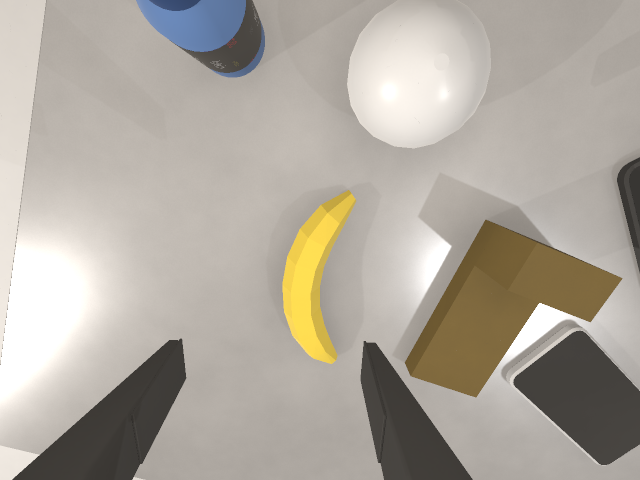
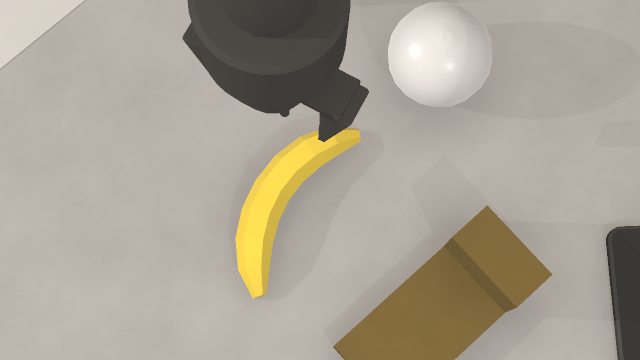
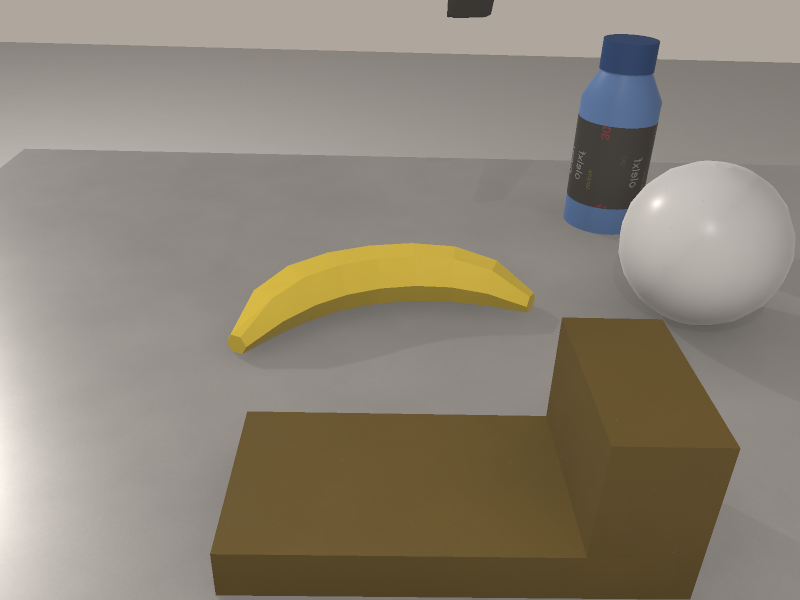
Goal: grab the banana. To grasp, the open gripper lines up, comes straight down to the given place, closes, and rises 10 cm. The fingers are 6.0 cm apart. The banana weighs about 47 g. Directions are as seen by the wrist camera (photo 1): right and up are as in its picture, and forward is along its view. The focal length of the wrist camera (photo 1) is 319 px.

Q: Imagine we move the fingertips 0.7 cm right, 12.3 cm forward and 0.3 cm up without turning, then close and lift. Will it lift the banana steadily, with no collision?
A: Yes.

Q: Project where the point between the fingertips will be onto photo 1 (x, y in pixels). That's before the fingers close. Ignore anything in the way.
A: (307, 291)
